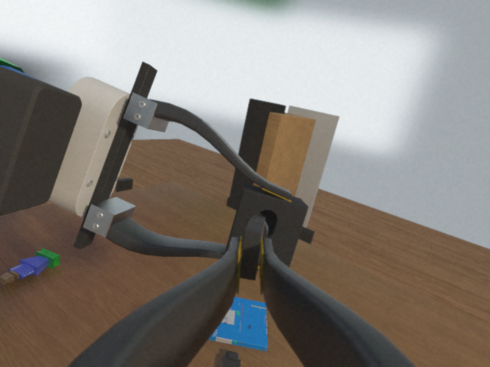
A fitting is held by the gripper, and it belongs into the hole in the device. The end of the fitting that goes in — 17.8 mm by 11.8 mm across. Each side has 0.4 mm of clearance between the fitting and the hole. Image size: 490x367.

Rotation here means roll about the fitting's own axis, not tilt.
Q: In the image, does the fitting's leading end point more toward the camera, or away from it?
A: away
